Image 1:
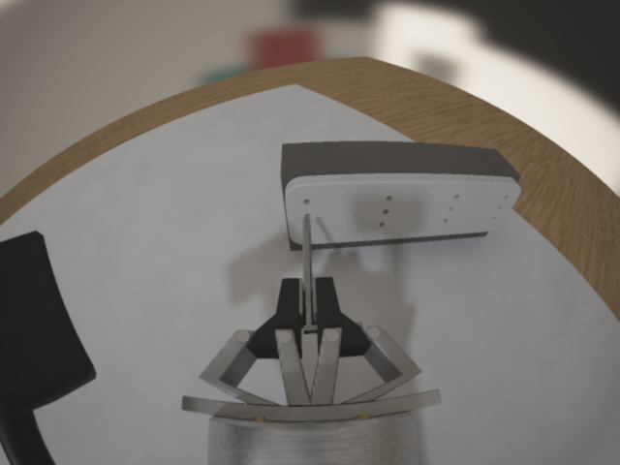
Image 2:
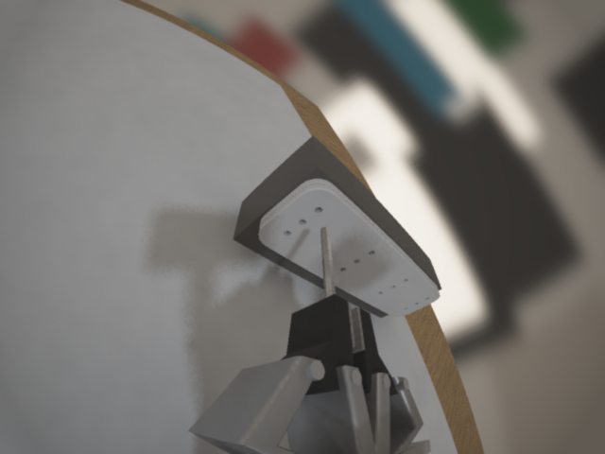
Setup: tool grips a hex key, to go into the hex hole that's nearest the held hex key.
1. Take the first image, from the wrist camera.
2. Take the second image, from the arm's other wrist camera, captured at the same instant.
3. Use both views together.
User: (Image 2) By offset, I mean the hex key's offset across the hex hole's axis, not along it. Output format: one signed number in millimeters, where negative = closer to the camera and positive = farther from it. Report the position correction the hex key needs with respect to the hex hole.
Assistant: 3
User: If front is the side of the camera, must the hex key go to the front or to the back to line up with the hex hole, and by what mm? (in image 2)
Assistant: To the back, 3 mm.
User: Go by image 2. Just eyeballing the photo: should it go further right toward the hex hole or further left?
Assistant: It should go further left.
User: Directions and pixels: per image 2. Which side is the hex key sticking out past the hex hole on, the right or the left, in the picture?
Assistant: right
